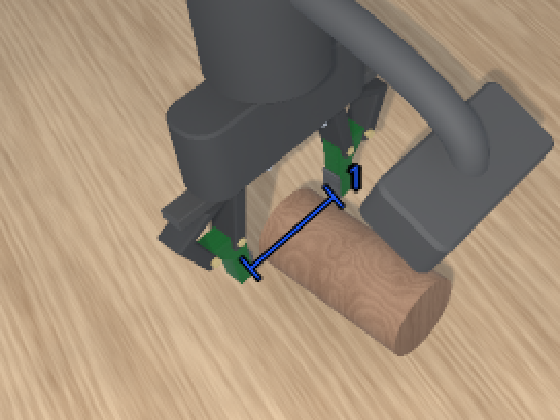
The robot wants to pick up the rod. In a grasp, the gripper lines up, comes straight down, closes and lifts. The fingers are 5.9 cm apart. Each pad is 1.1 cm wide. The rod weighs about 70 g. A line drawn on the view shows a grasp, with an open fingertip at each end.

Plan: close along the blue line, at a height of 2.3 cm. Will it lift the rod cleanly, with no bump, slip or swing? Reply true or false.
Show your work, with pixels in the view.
Open fingertips: [250, 268] and [333, 196]
Way in: clear.
The fingers overlap it by 1.9 cm from their tips.
Width at the pads: 4.1 cm
Once gripped, the pads press on it about 5° from head-on.
Weight: about 70 g
Center of mass: [353, 269], 4.0 cm horizontally from the middle of where it's gripped
The pads can hold that.
Answer: true
